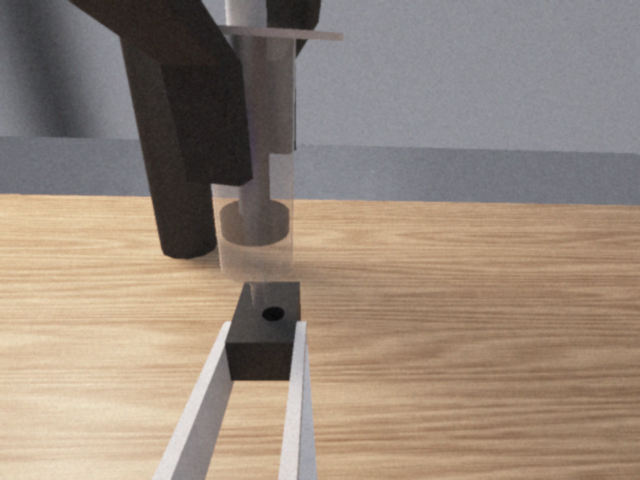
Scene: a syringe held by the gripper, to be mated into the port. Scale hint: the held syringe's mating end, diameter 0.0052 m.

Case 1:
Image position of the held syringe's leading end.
(259,304)
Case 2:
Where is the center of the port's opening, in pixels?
(273,313)
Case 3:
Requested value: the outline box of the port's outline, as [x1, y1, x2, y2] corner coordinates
[261, 306, 285, 321]
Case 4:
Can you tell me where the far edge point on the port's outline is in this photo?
(272,306)
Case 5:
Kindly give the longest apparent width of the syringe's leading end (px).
13
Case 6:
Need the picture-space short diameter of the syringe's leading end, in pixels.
8
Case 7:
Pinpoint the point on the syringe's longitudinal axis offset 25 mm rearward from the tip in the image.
(256,238)
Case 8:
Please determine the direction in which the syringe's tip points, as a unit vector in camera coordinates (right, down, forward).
[-0.05, 0.87, 0.49]
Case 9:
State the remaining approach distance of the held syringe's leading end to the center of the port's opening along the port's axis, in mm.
2.9 mm
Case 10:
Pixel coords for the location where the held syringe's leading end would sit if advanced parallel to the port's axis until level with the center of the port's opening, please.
(259,310)
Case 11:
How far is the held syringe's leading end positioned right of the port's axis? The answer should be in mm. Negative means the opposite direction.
-4.4
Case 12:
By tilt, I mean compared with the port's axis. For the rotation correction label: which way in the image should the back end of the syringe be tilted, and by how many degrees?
Left, 3°
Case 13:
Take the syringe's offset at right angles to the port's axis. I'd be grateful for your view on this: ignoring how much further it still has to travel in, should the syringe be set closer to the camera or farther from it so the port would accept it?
closer
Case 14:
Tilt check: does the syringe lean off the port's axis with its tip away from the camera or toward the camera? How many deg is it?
1 degree away
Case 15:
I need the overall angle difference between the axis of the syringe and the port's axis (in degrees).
3
